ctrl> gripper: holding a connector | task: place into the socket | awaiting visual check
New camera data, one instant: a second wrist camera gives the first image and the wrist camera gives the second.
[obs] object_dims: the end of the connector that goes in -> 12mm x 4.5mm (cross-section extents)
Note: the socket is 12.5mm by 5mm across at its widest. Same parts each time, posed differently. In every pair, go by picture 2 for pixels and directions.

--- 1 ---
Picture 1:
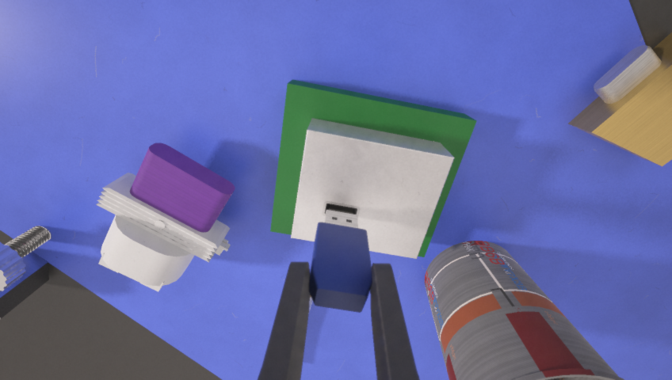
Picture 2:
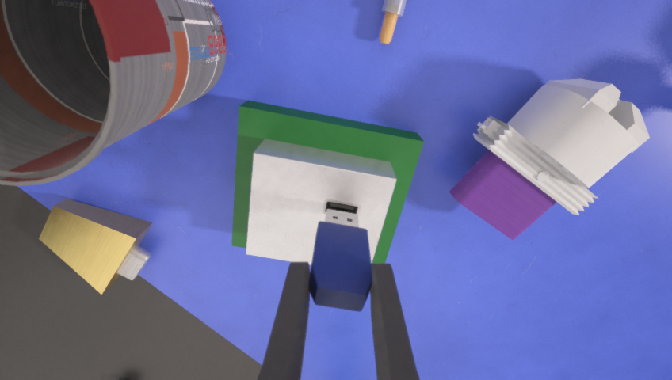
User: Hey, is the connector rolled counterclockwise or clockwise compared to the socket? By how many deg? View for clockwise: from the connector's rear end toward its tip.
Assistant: 0°

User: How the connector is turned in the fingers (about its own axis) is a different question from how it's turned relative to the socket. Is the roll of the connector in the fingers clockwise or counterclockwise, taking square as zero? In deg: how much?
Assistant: 10° clockwise

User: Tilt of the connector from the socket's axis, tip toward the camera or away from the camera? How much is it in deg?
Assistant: 0°
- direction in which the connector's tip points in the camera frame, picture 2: [0.02, -0.43, 0.90]

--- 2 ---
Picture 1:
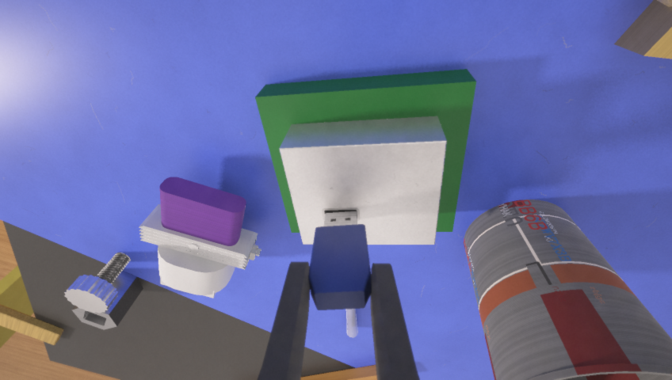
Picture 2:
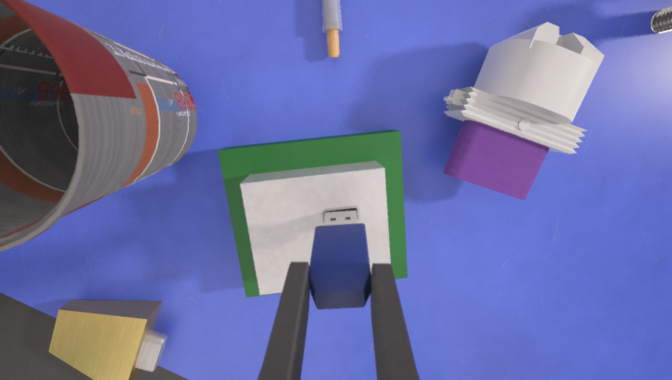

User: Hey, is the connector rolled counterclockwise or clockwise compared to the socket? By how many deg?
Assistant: 0°

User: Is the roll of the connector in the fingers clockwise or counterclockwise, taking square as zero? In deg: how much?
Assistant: 5° counterclockwise

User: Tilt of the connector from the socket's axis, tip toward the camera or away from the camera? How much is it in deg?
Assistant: 11° toward
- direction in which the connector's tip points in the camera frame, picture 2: [0.02, -0.43, 0.90]

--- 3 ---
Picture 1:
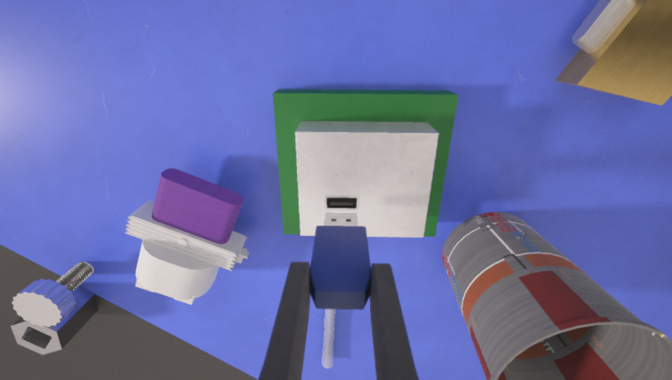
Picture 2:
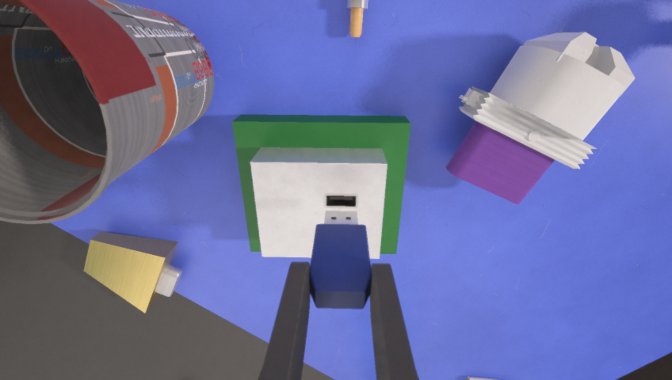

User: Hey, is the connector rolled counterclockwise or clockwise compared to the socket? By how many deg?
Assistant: 0°

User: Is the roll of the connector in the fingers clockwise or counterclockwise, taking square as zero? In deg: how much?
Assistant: 0°

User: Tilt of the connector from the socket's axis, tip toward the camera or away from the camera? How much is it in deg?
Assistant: 0°
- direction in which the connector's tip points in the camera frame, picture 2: [0.02, -0.44, 0.90]

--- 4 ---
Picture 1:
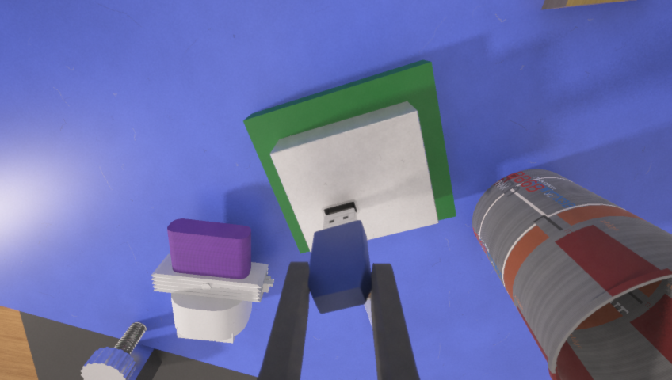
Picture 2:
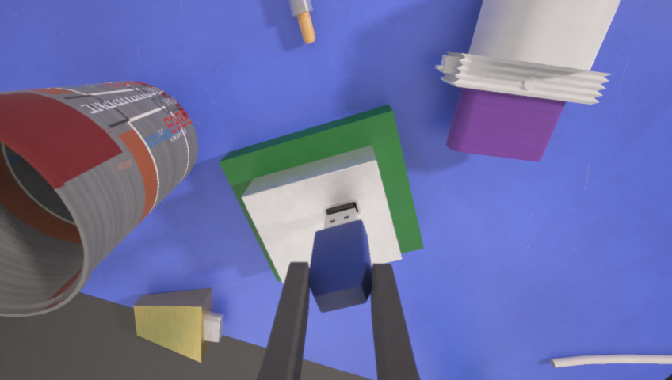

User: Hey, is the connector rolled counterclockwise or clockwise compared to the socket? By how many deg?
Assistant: 1° counterclockwise

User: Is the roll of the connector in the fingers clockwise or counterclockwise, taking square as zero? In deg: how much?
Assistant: 19° counterclockwise

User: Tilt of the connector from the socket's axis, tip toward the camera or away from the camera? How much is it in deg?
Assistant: 0°
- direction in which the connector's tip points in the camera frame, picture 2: [0.02, -0.43, 0.90]
